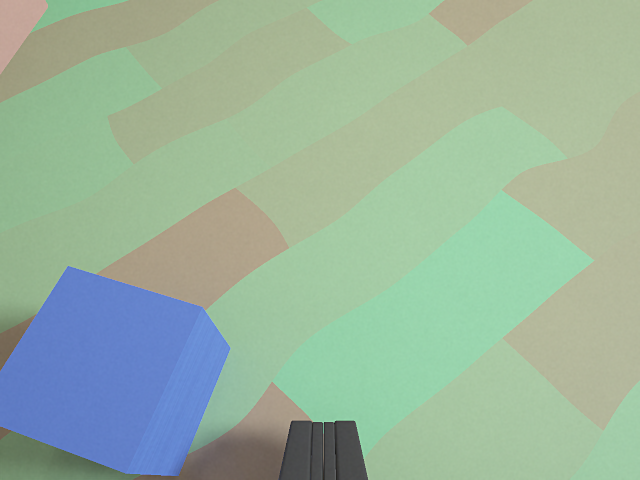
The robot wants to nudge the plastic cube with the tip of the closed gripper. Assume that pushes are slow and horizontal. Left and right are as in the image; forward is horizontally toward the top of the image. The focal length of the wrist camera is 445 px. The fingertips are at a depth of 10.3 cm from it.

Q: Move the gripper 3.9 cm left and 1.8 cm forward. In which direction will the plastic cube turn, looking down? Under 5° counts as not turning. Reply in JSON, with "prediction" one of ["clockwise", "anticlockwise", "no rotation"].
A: {"prediction": "anticlockwise"}

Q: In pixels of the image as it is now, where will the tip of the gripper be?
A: [167, 369]

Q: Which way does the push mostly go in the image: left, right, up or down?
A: left

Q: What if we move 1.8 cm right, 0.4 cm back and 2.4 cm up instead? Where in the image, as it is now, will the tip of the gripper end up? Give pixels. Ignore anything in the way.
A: [422, 460]

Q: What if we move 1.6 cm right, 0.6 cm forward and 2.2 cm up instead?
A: [403, 406]
